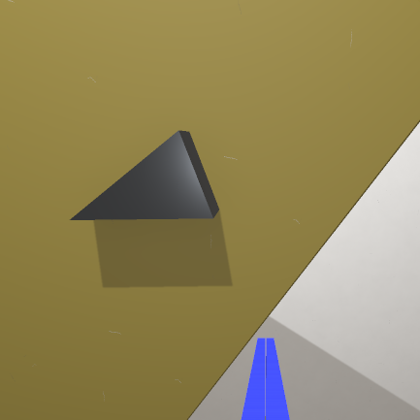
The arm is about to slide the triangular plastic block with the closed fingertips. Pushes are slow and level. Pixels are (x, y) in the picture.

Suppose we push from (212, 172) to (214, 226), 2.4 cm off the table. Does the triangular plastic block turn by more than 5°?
Yes.
